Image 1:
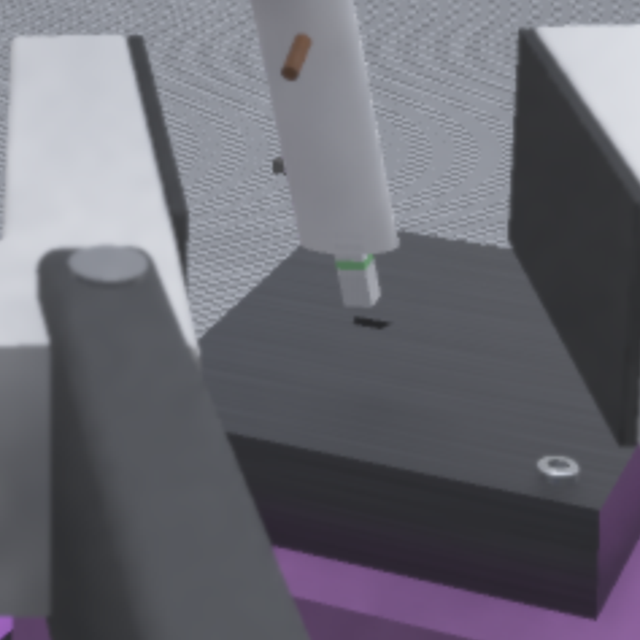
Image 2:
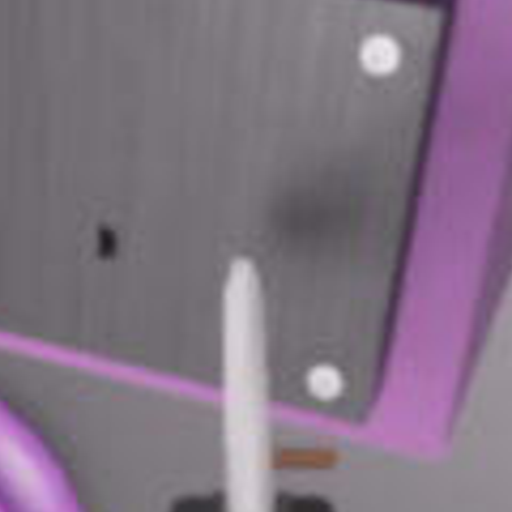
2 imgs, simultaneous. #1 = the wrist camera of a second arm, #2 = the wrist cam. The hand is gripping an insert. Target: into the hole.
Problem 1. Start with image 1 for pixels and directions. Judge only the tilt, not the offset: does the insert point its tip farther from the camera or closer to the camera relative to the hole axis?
Farther
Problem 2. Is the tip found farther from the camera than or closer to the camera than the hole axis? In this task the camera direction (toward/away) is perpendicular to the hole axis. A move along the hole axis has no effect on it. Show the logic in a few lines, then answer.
Image 1: tip at (360, 301), hole at (370, 323)
Image 2: tip at (242, 273), hole at (107, 243)
Let g be the gap along the axis, d the offset away from image 1's camera, and s the offset to the right in image 1
s ≈ -1.2 mm
In image 1 it looks 2.3 mm out along the axis: 0.93 g + 0.37 d = 2.3
In image 2 it looks 12.5 mm across the axis (down is positive): -0.55 d - 0.83 s = 12.5
Solving: g = 10.8 mm, d = -20.9 mm
Answer: Closer
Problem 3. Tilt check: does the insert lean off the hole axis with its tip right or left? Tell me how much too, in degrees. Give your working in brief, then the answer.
Tip at (360, 301)
30 mm back along its center line: (314, 70)
If it were straight, that would be at (364, 33)
The difference has a component of 48.3 px left
At about 9.69 px/mm, that's 48.3 / 9.69 = 5.0 mm
Its back end leans asin(5.0 / 30) = 10° that way, so its tip points right
Answer: Right, 10°
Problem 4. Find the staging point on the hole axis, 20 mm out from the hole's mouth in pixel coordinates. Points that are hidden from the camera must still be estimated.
(373, 159)
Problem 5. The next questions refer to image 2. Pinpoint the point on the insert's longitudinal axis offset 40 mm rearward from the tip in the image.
(249, 492)
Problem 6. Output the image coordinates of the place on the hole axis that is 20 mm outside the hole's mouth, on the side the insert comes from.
(38, 306)
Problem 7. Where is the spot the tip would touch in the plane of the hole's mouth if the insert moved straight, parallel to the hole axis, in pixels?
(270, 239)
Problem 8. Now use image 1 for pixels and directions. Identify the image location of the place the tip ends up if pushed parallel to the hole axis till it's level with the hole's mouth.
(358, 396)
